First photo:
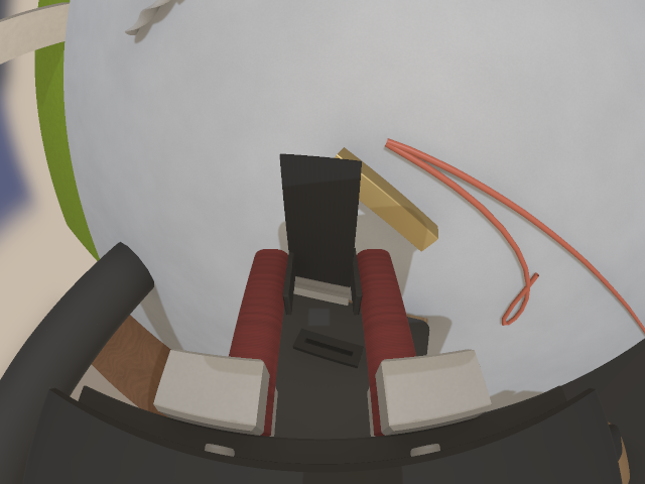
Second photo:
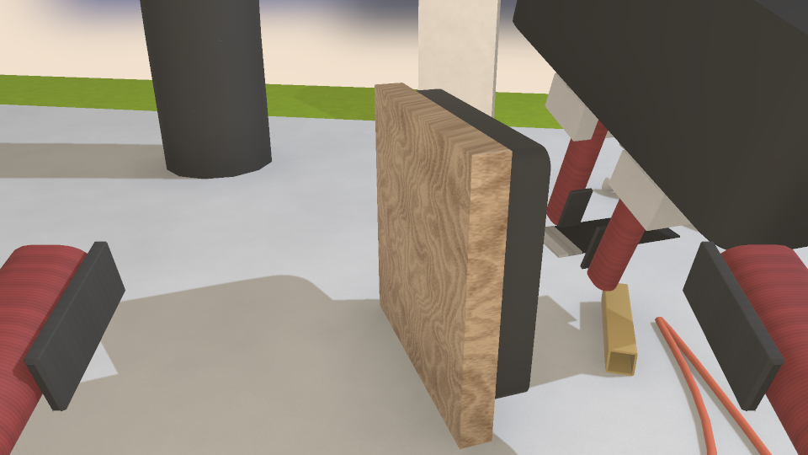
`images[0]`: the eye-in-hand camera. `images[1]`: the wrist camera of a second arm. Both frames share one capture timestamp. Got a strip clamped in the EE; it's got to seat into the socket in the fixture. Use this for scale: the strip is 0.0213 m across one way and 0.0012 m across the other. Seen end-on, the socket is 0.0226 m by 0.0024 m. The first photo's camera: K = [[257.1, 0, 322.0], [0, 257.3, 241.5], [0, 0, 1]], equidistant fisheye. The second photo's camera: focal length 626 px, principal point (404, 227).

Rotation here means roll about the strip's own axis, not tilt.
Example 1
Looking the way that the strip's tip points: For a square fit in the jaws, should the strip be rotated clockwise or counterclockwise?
Counterclockwise
